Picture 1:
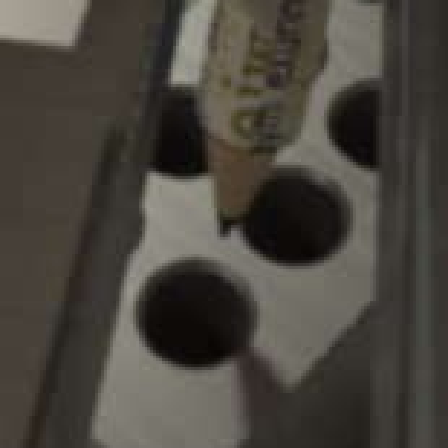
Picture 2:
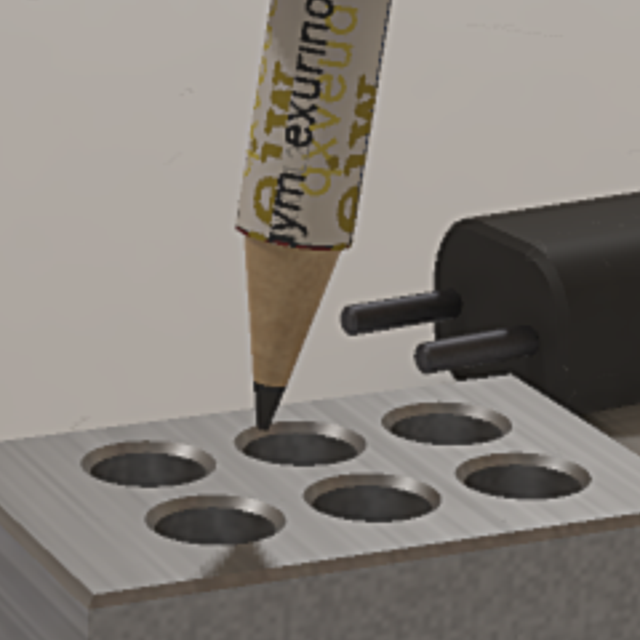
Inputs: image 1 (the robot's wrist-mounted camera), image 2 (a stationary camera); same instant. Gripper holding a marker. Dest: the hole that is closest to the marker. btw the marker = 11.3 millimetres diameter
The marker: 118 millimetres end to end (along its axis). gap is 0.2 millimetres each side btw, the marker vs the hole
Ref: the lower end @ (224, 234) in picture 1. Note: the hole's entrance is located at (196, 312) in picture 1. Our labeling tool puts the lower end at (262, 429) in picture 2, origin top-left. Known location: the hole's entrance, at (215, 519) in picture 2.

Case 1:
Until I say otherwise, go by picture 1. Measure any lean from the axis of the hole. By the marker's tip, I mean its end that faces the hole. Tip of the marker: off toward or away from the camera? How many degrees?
Toward, 8°

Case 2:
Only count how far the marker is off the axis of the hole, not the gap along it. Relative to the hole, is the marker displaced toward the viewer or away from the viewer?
Away from the viewer

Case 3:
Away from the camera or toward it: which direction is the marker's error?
Away from the camera.

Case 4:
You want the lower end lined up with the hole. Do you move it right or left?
left

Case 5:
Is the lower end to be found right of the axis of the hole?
yes

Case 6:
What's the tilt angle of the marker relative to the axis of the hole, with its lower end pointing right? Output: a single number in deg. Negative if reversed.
-4

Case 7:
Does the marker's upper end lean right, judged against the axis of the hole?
yes
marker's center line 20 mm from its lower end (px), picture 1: (251, 106)
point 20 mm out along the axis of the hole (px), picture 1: (205, 212)
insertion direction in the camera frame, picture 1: [-0.06, 0.72, 0.69]
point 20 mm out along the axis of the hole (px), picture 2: (218, 322)
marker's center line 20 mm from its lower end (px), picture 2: (294, 229)
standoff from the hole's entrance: 0.008 m
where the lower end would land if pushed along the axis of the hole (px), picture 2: (261, 508)
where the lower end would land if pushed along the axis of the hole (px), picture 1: (220, 274)
